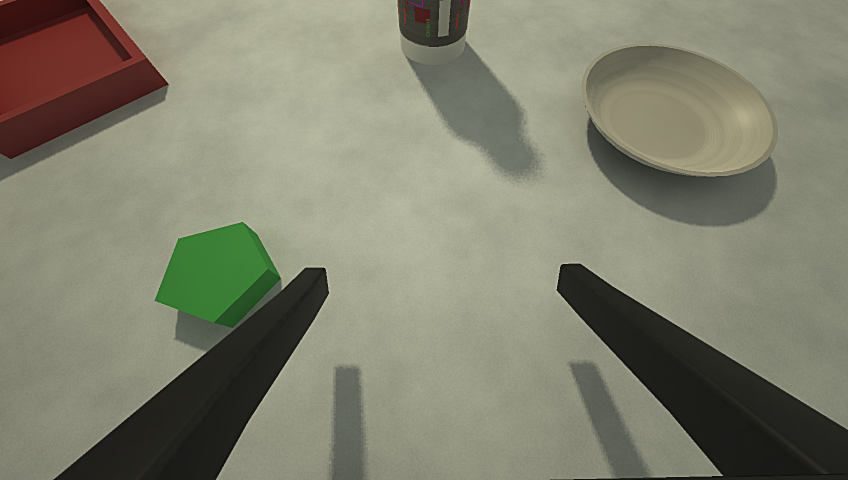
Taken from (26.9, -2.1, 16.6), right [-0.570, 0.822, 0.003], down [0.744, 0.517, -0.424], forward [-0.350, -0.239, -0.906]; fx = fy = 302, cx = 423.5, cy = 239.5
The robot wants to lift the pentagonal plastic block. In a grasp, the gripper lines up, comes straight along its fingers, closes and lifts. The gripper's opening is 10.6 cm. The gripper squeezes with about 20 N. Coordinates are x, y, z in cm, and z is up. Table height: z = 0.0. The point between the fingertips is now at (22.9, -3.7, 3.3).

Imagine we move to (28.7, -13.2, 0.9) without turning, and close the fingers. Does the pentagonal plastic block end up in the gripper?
Yes

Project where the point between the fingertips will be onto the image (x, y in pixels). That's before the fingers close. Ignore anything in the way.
(235, 281)

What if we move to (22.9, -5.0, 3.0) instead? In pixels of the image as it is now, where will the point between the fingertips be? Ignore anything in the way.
(419, 267)
